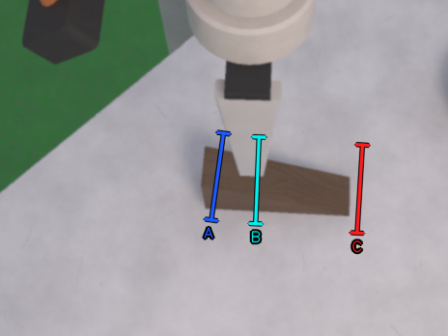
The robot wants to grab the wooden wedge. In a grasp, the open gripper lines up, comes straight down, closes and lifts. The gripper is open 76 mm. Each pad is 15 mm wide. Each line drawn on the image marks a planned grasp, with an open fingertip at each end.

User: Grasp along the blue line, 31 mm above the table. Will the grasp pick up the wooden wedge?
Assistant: Yes.
